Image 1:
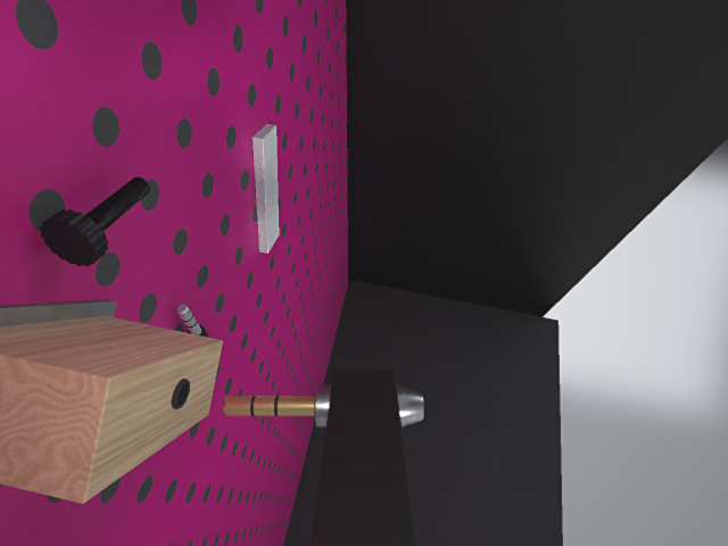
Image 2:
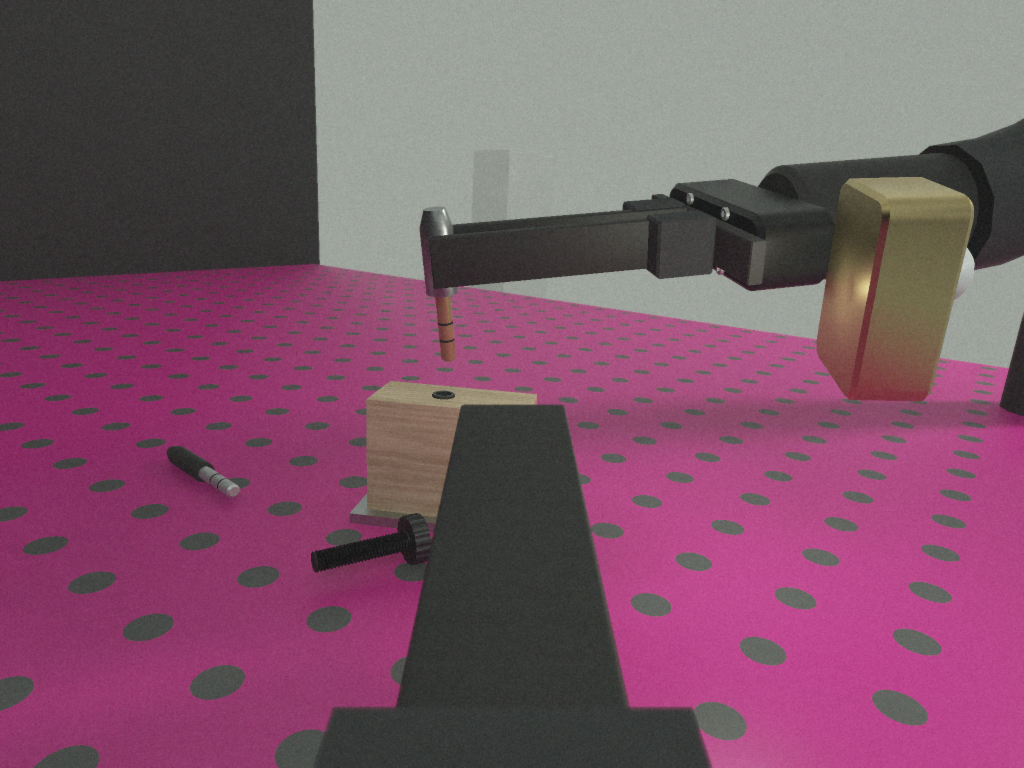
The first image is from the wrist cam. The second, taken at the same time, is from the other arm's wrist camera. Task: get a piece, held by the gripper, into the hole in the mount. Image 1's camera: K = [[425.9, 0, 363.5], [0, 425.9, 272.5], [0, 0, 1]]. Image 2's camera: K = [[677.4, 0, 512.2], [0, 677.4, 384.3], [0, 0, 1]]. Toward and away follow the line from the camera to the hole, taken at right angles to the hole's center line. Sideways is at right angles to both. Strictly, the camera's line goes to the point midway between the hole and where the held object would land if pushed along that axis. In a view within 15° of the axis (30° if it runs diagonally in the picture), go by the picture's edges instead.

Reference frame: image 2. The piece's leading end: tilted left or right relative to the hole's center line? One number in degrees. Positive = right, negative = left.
6
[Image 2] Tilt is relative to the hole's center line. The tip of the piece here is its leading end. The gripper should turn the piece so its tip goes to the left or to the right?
So the tip goes to the left.
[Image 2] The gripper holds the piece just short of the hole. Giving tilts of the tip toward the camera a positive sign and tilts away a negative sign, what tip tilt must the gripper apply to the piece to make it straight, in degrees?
+10°
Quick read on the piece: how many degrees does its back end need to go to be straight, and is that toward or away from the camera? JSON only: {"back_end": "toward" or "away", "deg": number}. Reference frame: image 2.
{"back_end": "away", "deg": 10}
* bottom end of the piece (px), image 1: [225, 405]
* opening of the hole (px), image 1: [182, 394]
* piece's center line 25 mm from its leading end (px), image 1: [302, 405]
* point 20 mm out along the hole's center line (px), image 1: [241, 406]
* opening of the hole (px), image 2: [443, 393]
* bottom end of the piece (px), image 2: [448, 359]
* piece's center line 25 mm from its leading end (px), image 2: [443, 303]
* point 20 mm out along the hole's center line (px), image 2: [444, 348]
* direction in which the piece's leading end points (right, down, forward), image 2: [0.05, 0.90, 0.43]
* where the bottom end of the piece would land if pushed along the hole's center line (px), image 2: [448, 394]
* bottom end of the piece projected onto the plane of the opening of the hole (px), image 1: [179, 395]
